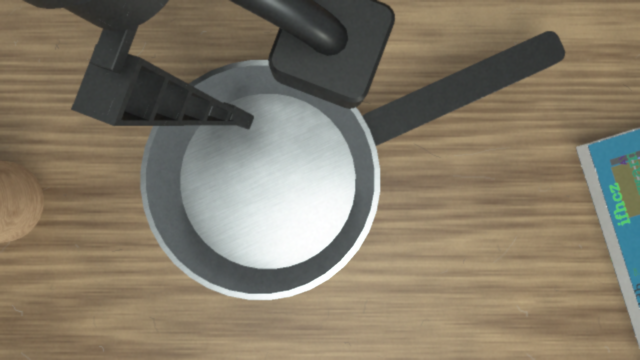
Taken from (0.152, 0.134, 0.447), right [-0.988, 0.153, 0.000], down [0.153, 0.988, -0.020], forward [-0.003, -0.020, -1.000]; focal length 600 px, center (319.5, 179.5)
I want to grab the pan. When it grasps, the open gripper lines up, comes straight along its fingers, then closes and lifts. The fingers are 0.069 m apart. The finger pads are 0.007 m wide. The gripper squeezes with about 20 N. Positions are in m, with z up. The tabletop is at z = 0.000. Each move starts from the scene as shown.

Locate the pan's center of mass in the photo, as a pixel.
(276, 175)

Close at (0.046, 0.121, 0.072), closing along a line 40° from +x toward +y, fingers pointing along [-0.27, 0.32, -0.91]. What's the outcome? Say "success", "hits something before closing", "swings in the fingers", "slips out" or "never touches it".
never touches it

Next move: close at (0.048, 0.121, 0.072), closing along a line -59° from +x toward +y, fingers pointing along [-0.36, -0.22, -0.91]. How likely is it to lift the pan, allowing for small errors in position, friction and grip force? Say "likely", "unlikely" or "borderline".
unlikely
